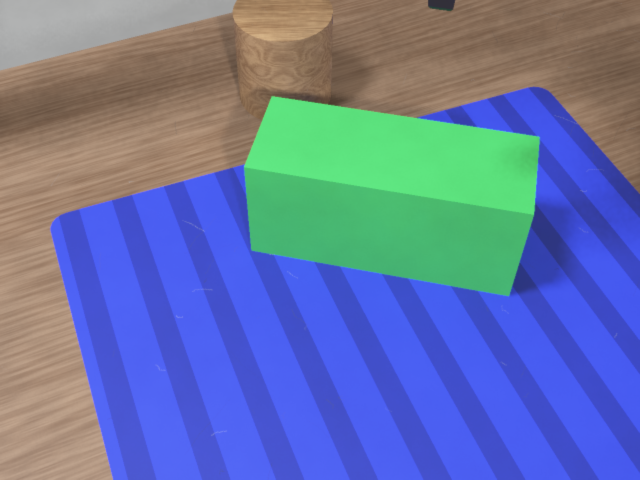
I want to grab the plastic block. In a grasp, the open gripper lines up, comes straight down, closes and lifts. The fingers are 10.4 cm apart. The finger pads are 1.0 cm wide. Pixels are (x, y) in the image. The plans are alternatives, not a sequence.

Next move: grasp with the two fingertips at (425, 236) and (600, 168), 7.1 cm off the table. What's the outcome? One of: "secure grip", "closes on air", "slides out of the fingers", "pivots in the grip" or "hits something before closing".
closes on air

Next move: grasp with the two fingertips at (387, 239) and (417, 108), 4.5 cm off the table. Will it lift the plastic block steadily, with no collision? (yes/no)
yes

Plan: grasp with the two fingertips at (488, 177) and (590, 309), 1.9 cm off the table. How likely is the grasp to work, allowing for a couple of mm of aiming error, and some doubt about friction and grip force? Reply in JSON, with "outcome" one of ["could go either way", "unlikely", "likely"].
{"outcome": "unlikely"}

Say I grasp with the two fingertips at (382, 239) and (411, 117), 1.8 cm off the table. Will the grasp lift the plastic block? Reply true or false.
false

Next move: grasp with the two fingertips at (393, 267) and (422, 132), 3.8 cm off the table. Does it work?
Yes

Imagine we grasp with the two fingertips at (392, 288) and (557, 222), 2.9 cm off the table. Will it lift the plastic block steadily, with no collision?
No
